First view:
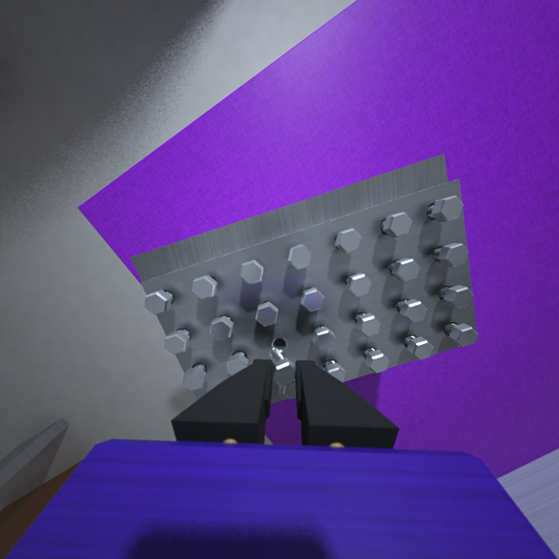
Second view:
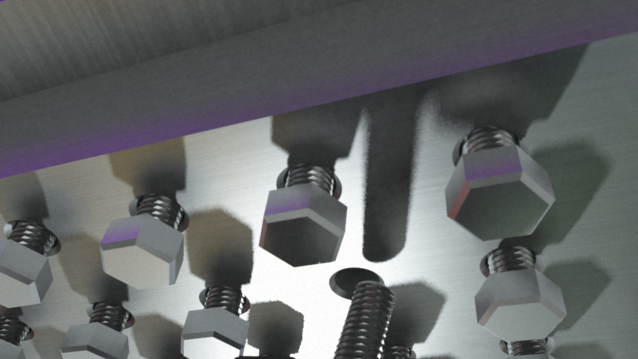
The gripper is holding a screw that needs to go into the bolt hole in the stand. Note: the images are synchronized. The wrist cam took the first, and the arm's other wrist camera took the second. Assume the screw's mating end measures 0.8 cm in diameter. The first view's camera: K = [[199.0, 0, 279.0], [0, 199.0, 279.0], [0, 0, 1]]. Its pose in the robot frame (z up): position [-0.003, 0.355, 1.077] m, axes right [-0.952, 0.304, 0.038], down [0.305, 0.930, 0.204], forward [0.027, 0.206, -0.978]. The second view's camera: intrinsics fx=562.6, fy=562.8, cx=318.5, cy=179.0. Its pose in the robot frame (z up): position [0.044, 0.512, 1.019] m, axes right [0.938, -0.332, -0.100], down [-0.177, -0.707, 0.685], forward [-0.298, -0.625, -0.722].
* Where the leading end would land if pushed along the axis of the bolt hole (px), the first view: (274, 350)
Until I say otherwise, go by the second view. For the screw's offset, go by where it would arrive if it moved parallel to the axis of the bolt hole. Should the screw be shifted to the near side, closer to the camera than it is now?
No
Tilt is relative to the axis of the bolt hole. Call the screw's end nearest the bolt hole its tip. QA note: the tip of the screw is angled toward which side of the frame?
Right
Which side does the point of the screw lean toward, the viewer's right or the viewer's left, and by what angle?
The viewer's right, 13°
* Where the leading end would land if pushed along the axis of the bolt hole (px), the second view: (376, 274)
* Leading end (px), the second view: (375, 291)
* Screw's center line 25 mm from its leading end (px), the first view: (285, 374)
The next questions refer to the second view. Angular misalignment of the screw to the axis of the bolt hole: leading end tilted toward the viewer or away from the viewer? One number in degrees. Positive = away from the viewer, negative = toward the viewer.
-5
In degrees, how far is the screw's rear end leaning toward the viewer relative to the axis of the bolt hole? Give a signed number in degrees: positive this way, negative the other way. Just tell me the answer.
-5
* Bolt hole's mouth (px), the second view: (356, 284)
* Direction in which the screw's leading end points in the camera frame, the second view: [0.32, -0.72, 0.62]
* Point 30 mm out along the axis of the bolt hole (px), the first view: (282, 374)
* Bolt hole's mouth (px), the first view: (279, 345)
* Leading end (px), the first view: (274, 353)
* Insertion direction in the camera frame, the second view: [0.10, -0.68, 0.72]
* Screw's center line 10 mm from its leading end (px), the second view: (361, 339)
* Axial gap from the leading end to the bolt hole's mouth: 4.1 mm
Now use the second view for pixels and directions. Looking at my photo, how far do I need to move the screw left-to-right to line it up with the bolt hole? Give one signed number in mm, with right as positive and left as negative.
-3.8 mm
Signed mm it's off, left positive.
-3.8 mm
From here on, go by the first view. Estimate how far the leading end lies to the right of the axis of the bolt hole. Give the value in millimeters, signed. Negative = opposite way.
-3.9
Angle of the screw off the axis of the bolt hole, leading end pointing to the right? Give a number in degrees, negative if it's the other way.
-13
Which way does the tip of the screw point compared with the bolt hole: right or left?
Left
